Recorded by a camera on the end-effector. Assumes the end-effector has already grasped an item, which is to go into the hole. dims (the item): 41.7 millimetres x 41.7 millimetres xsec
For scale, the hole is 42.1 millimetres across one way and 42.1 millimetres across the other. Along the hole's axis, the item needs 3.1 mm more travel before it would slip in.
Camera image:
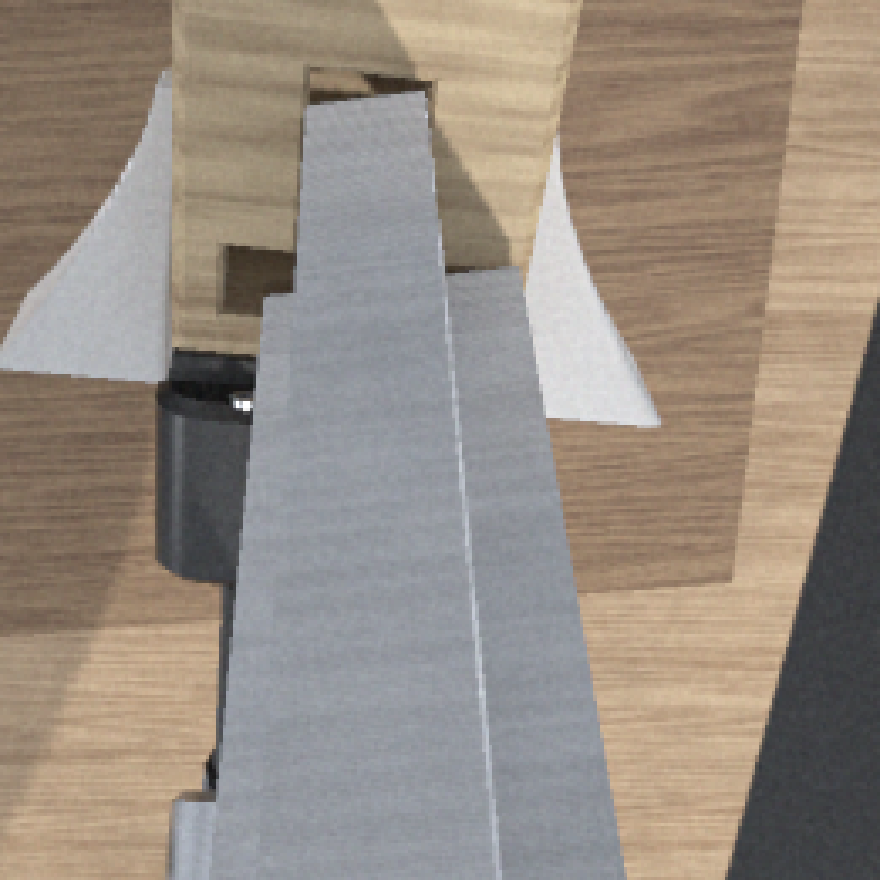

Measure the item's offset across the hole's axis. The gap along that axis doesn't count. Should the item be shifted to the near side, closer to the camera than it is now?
Yes
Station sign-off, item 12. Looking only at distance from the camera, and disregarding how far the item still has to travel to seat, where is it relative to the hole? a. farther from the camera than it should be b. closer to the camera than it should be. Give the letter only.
a
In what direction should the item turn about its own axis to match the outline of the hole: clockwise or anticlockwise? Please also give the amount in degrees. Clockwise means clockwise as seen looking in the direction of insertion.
Clockwise, 14 degrees
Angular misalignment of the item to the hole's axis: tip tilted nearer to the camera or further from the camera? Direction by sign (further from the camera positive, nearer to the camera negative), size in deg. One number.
0
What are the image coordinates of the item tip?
(384, 227)
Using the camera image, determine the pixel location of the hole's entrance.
(358, 210)
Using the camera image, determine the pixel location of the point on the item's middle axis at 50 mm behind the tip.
(389, 404)
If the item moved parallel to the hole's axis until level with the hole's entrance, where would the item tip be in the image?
(383, 218)
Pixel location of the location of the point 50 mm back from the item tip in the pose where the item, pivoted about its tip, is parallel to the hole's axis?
(390, 405)
